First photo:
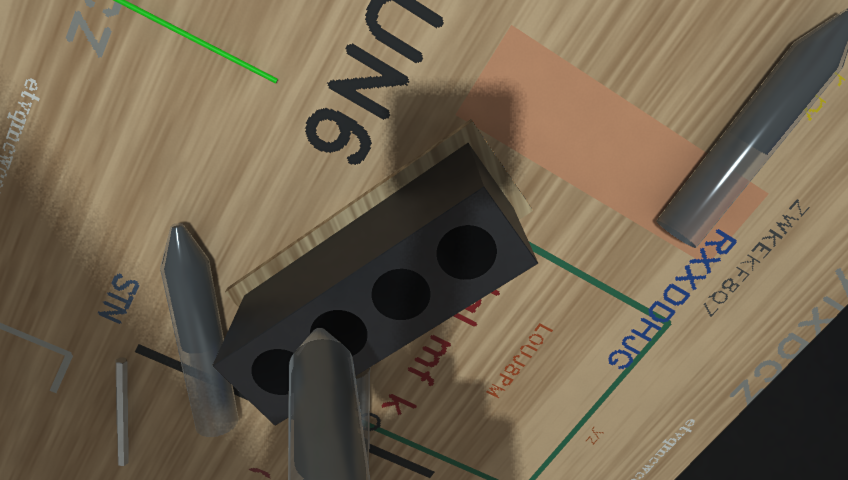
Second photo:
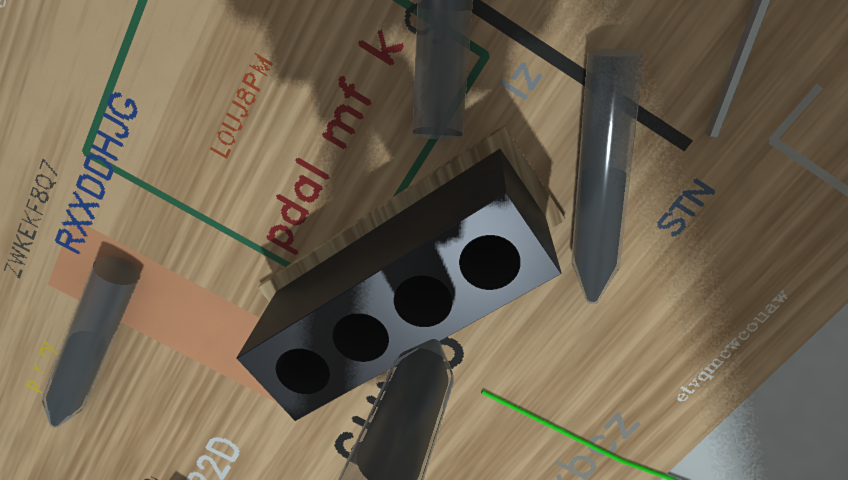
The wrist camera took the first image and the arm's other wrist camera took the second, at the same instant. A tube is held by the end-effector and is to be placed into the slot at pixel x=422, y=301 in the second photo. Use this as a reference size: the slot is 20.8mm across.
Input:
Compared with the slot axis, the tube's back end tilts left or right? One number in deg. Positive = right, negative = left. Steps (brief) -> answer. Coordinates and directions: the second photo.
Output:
Tip at (434, 345)
50 mm back along its center line: (395, 445)
If it were straight, that would be at (423, 450)
The difference has a component of 28.5 px left
At about 3.77 px/mm, that's 28.5 / 3.77 = 7.6 mm
Its back end leans asin(7.6 / 50) = 9° that way, so its tip points right
Final answer: -9

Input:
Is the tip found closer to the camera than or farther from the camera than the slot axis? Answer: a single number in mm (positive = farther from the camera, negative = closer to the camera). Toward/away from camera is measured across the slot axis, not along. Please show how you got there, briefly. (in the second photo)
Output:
The second photo: tip at (434, 345), slot at (422, 301)
The first photo: tip at (319, 334), slot at (338, 334)
Let g be the gap along the axis, d the offset away from the second photo's camera, and s the offset to the right in the second photo
s ≈ 5.7 mm
In the second photo it looks 13.9 mm out along the axis: 0.5 g + 0.87 d - 0.02 s = 13.9
In the first photo it looks 0.7 mm out along the axis: 0.55 g - 0.83 d + 0.07 s = 0.7
Solving: g = 13.3 mm, d = 8.5 mm
Final answer: 8.5
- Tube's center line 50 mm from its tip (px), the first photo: (326, 438)
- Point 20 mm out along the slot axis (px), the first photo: (333, 367)
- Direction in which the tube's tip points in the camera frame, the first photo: [-0.19, -0.42, 0.89]
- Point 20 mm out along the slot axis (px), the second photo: (418, 332)
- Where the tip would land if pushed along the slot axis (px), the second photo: (436, 324)
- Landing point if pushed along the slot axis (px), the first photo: (323, 313)

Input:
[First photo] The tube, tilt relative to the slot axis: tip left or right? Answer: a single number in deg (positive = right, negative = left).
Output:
-9
